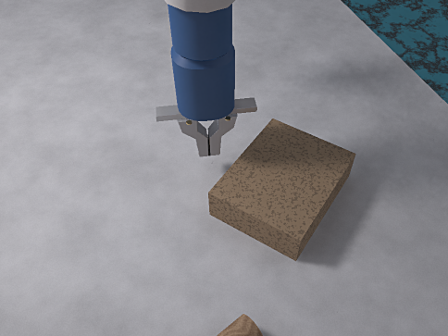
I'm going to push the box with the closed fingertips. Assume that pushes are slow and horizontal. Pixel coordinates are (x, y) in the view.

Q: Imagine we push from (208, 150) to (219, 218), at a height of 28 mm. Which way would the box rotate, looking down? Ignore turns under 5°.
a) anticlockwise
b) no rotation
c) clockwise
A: a

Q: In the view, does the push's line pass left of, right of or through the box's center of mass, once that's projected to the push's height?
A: Left of it

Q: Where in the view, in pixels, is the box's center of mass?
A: (283, 183)
